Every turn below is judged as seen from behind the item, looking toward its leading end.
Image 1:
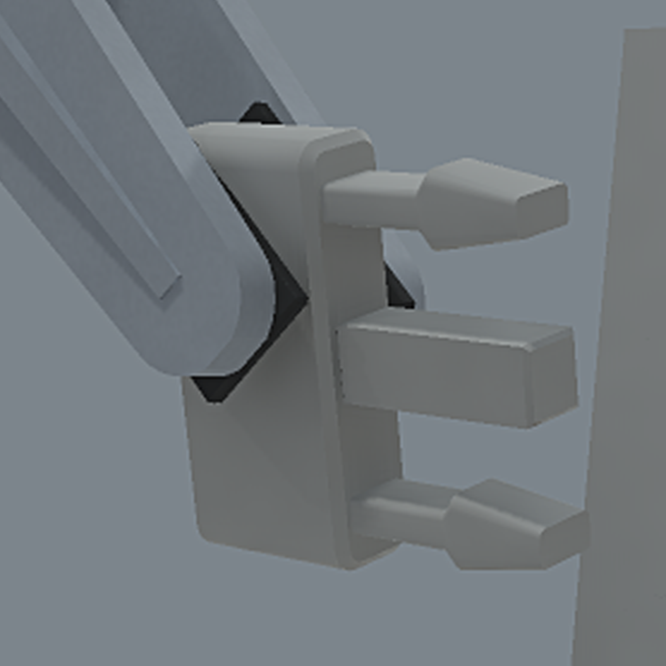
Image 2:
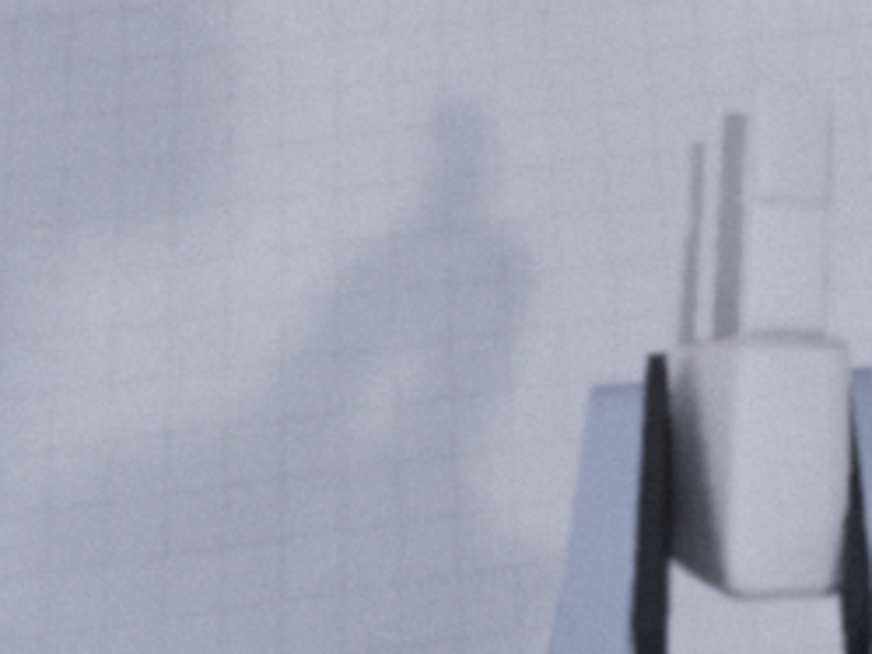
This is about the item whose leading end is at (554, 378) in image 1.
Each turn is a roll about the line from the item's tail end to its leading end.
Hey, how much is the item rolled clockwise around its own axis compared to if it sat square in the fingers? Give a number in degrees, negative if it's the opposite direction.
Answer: 14.9
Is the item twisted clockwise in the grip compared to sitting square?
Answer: yes
